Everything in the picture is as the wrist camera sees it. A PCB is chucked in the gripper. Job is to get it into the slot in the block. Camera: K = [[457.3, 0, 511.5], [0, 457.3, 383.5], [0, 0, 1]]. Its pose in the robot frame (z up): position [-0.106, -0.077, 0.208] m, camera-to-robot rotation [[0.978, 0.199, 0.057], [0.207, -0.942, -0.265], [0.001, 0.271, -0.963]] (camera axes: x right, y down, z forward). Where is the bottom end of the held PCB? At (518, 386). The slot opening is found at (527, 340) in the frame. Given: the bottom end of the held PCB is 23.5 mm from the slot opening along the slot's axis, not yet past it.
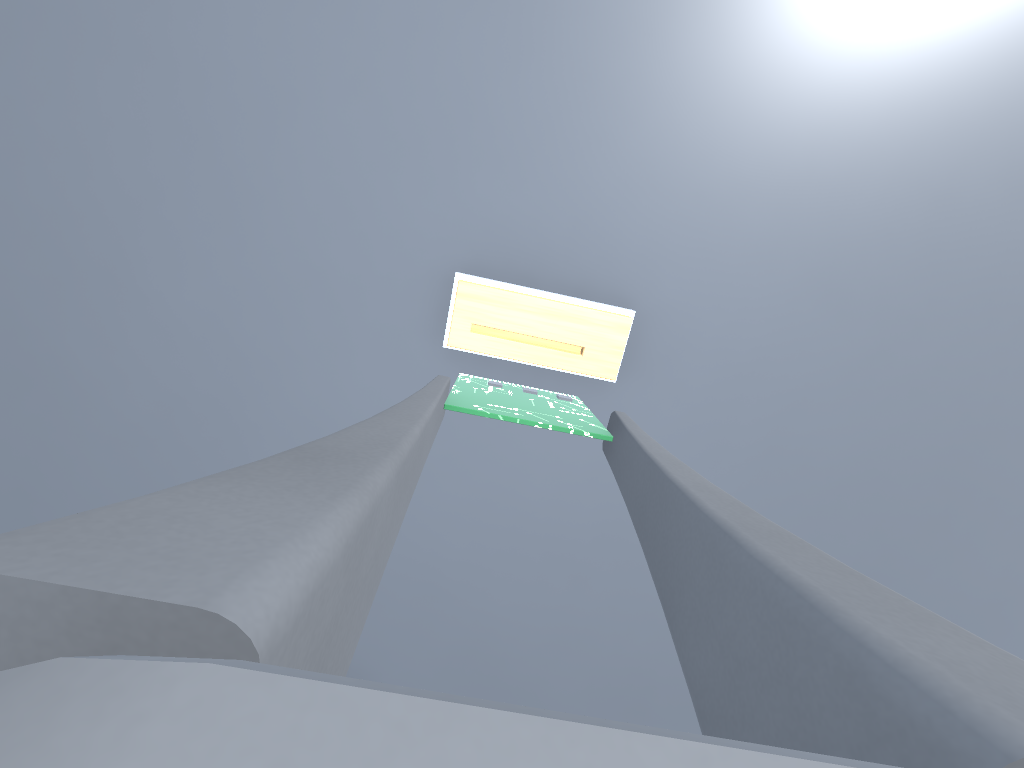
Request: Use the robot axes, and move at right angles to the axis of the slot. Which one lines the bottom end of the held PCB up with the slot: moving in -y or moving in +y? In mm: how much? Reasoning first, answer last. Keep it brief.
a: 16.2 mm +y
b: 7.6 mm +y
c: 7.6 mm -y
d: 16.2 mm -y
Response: Move right ≈ 4.2 mm, along [0.98, 0.21, 0.00]
Move down in the image ≈ -15.6 mm, along [0.21, -0.98, 0.00]
y: 4.2 × 0.21 + -15.6 × -0.98 = 16.2 mm
=> a
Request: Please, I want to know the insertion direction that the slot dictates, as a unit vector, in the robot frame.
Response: [0.00, 0.00, -1.00]
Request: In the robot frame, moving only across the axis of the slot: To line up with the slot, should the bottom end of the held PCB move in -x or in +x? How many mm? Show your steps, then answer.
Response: Move right ≈ 4.2 mm, along [0.98, 0.21, 0.00]
Move down in the image ≈ -15.6 mm, along [0.21, -0.98, 0.00]
x: 4.2 × 0.98 + -15.6 × 0.21 = 0.8 mm
=> +x, 0.8 mm
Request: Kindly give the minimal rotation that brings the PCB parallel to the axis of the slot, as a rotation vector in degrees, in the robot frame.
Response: [6, -1, 0]
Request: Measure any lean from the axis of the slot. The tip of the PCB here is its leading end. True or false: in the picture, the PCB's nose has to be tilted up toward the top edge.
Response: True
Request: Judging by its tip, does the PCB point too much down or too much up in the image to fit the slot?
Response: down
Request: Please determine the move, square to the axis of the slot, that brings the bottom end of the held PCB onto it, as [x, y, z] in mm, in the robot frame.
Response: [0.9, 16.1, 0.0]
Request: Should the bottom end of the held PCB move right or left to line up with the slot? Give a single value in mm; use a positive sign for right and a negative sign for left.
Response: +4.2
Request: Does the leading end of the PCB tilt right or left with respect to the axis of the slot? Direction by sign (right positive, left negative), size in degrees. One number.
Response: -2
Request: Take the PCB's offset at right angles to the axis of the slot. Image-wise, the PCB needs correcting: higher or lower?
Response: Higher
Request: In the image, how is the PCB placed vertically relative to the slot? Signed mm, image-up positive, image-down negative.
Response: -15.6 mm
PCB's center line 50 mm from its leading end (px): (527, 415)
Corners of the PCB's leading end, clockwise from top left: (461, 373), (576, 396), (575, 399), (460, 376)
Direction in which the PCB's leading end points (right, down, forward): [-0.04, -0.17, 0.98]
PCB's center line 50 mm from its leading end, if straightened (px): (521, 429)
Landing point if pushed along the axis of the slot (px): (518, 372)
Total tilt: 6°
